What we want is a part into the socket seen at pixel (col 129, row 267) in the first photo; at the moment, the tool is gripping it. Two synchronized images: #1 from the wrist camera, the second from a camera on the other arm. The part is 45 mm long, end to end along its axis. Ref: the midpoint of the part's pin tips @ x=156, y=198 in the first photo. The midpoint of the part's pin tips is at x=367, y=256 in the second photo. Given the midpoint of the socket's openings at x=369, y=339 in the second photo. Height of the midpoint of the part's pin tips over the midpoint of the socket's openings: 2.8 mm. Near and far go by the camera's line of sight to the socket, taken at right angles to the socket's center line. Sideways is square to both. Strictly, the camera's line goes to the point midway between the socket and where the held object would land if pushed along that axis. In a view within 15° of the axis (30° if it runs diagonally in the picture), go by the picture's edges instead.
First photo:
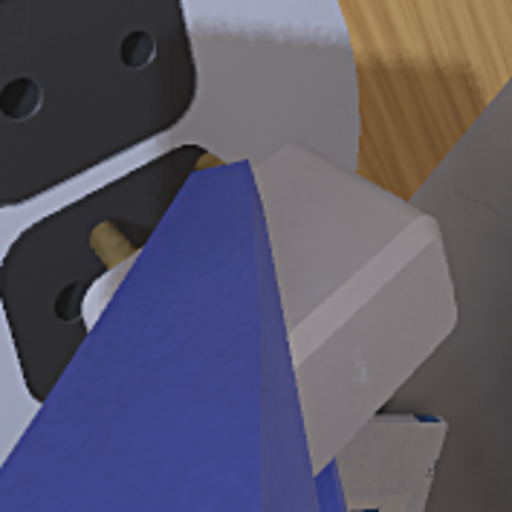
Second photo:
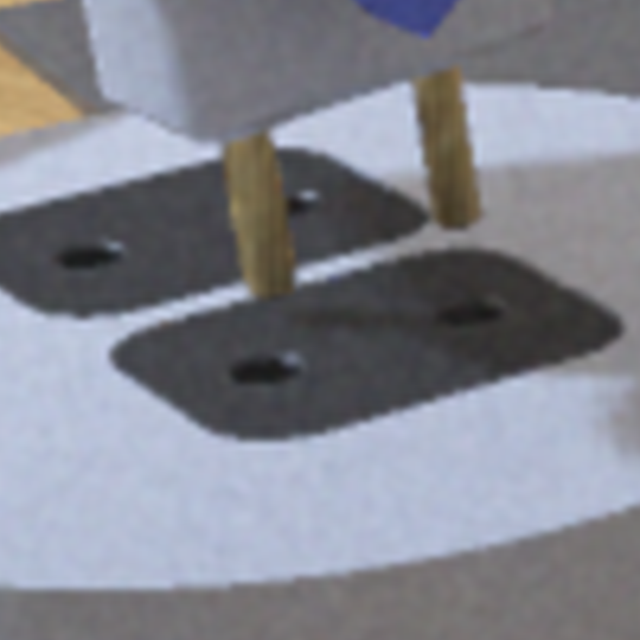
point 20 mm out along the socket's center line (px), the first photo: x=195, y=336
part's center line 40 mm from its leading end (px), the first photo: x=319, y=350
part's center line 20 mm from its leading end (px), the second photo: x=330, y=37
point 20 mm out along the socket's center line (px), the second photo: x=337, y=113
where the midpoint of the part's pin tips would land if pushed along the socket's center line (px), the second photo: x=371, y=286
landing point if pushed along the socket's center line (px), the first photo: x=147, y=191
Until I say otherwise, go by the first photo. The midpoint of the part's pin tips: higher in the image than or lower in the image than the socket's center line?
higher
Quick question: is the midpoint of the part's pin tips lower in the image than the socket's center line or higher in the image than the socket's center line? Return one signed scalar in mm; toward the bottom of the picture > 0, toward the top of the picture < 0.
-9.9
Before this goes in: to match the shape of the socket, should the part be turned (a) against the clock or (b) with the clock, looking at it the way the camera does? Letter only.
b
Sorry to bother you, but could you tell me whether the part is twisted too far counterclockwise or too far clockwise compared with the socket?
Counterclockwise
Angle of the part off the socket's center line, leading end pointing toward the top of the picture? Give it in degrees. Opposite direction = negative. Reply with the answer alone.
+2
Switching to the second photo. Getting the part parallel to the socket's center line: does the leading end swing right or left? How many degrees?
left, 1 deg
